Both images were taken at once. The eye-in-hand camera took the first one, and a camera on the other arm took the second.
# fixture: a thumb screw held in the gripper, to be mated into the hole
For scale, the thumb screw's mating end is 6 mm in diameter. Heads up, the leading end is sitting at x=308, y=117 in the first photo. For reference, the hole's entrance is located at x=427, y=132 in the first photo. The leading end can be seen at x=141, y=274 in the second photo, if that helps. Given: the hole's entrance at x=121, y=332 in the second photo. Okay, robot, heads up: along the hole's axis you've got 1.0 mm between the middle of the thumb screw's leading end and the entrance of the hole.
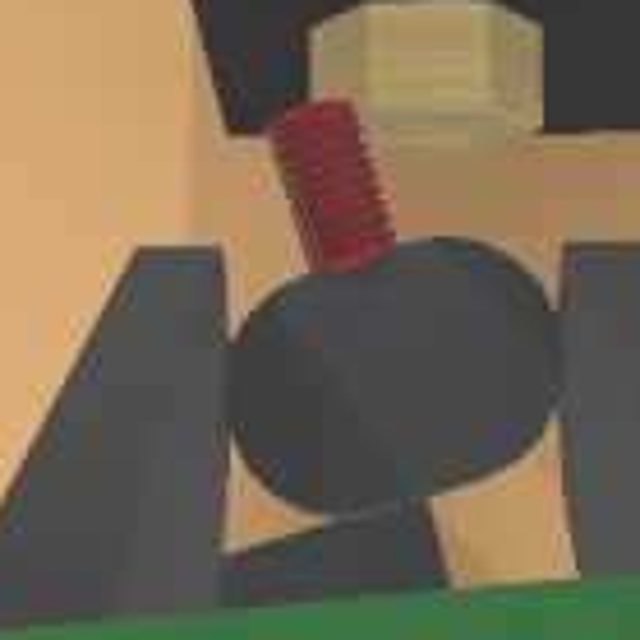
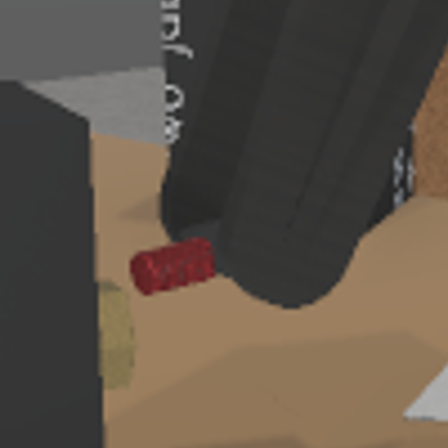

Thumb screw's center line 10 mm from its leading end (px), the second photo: x=203, y=258
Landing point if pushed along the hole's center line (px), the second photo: x=134, y=275
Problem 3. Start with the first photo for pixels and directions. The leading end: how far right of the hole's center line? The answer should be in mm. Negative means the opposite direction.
-7.6
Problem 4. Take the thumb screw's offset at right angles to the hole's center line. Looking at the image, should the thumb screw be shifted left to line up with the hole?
No
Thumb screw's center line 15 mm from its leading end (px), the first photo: x=383, y=345
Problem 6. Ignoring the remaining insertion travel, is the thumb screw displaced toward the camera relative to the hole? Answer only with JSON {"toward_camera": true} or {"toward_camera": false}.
{"toward_camera": true}
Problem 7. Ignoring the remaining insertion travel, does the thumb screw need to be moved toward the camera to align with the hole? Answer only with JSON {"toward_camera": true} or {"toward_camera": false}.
{"toward_camera": false}
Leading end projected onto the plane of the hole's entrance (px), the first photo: x=308, y=101
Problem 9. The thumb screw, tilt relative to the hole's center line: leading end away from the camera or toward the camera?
Away
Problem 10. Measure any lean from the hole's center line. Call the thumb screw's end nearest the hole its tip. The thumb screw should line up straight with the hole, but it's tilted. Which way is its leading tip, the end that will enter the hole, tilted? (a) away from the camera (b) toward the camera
a
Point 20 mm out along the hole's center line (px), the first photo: x=432, y=438
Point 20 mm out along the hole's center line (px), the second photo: x=260, y=317
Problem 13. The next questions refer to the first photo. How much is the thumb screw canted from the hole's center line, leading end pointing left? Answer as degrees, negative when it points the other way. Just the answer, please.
17
